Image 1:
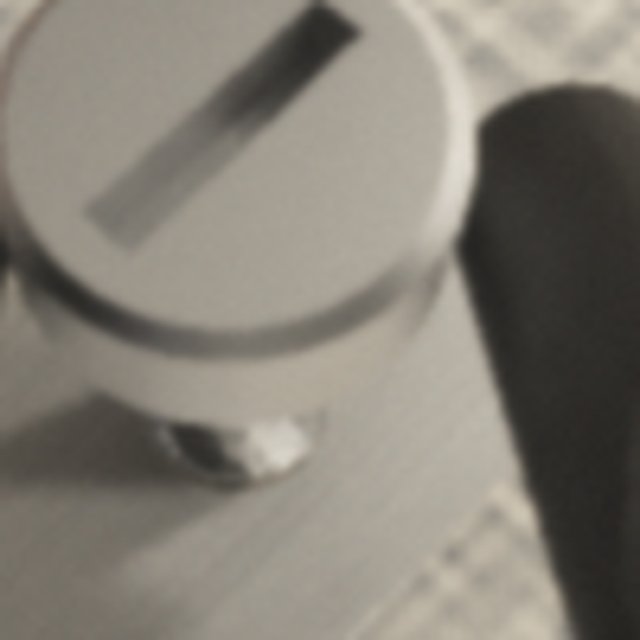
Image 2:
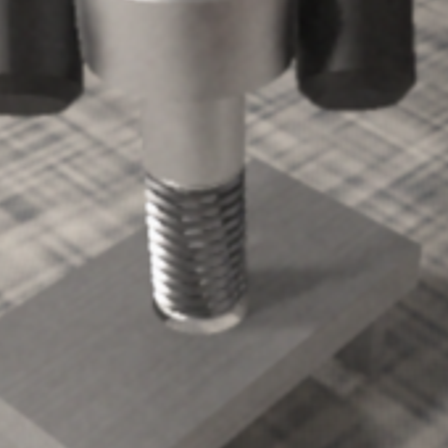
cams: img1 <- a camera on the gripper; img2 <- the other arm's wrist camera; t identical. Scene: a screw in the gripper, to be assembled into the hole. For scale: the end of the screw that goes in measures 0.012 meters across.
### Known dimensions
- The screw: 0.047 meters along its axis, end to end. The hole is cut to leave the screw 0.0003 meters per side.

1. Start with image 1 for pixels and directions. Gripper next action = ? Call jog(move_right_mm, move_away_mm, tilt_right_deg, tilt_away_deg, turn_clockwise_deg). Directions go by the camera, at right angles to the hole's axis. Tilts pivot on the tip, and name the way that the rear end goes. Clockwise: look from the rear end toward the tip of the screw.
jog(-0.1, 0.0, 0, 0, 0)
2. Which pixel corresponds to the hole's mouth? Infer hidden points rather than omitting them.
[234, 406]
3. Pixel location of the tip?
[236, 402]
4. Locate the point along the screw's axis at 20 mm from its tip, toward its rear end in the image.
[233, 310]
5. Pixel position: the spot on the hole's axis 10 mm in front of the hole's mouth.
[233, 365]
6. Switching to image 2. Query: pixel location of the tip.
[200, 293]
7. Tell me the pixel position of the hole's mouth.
[201, 300]
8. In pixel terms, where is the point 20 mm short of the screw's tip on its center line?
[195, 164]
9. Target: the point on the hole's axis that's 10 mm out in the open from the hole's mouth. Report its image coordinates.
[199, 239]
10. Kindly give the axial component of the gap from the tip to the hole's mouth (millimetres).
1
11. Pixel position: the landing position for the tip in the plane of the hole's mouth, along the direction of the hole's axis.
[200, 300]
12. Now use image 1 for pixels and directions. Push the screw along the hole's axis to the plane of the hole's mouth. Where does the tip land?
[236, 406]
